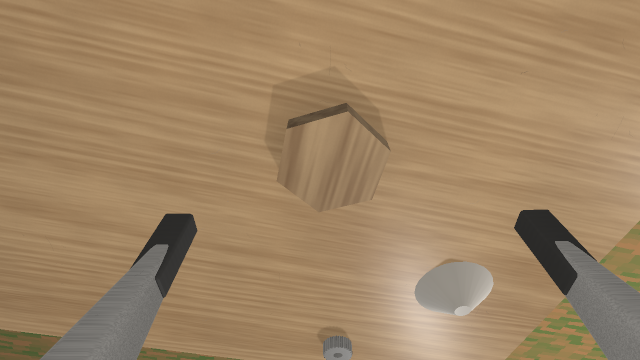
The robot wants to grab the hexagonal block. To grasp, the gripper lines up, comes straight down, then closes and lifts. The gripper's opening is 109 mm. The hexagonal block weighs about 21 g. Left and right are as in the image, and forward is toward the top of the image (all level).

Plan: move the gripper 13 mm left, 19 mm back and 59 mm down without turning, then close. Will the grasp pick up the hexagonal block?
No

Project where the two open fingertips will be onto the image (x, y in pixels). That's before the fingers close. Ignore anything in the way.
(215, 177) and (423, 175)

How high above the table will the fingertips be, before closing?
21 mm

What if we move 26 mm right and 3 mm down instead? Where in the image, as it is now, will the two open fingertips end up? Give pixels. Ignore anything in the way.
(273, 217) and (587, 213)

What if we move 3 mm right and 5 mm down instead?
(208, 213) and (515, 209)

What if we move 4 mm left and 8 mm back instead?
(189, 239) and (498, 236)
